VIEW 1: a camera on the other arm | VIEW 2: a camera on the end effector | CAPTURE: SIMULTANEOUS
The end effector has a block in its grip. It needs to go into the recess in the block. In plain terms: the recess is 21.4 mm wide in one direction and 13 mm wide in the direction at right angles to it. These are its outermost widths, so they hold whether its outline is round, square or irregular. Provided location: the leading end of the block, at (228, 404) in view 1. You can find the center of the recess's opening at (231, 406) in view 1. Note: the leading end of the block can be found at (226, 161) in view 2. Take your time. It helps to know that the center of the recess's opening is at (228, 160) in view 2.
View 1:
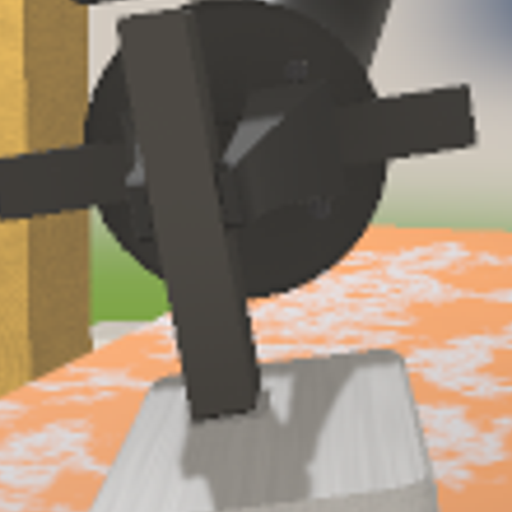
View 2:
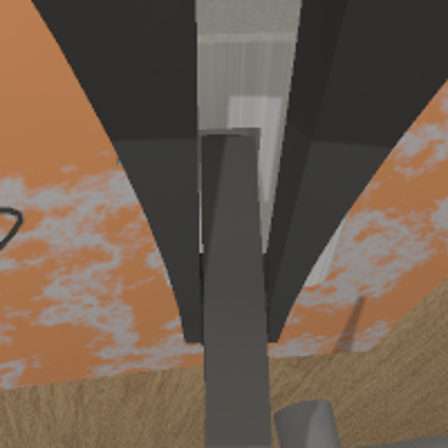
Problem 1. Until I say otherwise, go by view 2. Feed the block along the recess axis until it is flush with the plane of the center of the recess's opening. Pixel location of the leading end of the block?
(226, 159)

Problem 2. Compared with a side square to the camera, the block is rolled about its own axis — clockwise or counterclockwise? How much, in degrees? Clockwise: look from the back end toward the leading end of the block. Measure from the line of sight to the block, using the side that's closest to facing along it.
clockwise, 3°

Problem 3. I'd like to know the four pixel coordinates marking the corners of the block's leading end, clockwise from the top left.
(204, 134), (250, 135), (245, 185), (204, 185)

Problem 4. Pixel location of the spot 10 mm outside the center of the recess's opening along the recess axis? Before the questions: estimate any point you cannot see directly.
(231, 197)

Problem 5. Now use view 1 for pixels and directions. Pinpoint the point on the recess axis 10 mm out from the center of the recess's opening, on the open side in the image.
(223, 349)

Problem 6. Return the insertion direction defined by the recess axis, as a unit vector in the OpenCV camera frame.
[0.10, 0.98, 0.17]

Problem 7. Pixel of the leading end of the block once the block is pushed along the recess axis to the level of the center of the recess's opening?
(229, 406)

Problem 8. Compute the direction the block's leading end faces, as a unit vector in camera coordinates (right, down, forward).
[0.15, 0.97, 0.17]

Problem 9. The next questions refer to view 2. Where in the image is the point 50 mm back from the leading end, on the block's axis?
(234, 377)

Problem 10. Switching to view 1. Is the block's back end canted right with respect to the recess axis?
no
